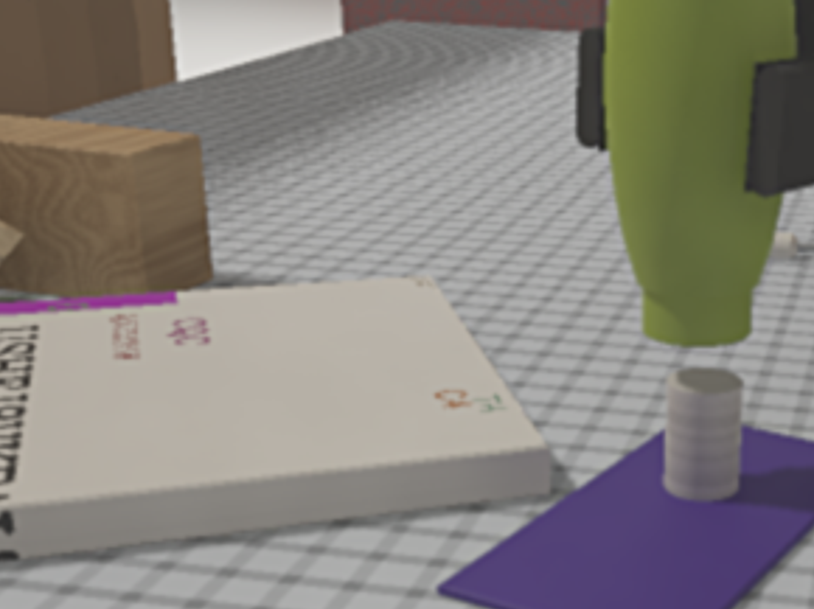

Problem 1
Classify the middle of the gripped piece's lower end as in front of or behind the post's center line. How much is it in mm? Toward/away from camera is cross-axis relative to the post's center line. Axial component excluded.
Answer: Behind, 2.6 mm
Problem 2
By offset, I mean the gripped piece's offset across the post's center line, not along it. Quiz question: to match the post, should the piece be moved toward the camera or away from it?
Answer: Toward it
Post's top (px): (705, 380)
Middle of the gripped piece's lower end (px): (697, 331)
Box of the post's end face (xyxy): [667, 367, 743, 394]
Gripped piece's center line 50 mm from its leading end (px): (700, 66)
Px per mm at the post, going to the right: 5.2
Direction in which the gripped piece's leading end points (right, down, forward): [-0.02, 0.93, 0.36]
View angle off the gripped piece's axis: 73°
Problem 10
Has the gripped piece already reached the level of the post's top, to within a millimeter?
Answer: No
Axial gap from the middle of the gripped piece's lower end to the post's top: 9.0 mm
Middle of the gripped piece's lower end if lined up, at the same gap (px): (706, 336)
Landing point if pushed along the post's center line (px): (695, 375)
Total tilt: 2°
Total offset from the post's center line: 3.2 mm
